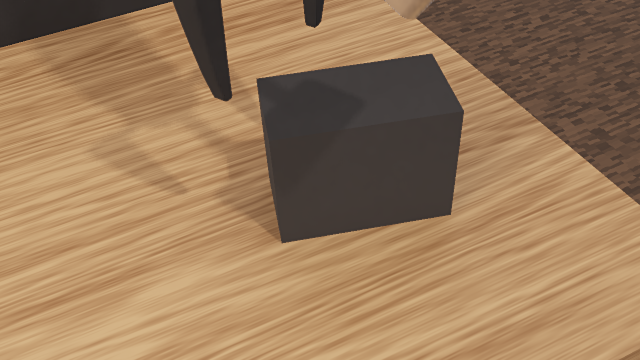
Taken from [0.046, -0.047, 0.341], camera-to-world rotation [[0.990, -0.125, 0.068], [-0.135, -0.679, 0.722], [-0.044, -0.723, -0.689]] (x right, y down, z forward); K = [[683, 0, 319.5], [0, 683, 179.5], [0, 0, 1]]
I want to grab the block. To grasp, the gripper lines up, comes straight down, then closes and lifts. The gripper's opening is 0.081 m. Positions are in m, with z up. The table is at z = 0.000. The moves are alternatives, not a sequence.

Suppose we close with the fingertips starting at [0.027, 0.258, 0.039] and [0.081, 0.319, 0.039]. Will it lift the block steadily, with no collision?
No.

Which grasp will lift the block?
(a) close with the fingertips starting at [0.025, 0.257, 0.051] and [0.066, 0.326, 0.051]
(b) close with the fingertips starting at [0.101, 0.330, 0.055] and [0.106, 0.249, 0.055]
(b)

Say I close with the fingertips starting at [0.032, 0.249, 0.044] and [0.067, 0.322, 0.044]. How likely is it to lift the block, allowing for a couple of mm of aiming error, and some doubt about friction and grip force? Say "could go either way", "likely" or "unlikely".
unlikely
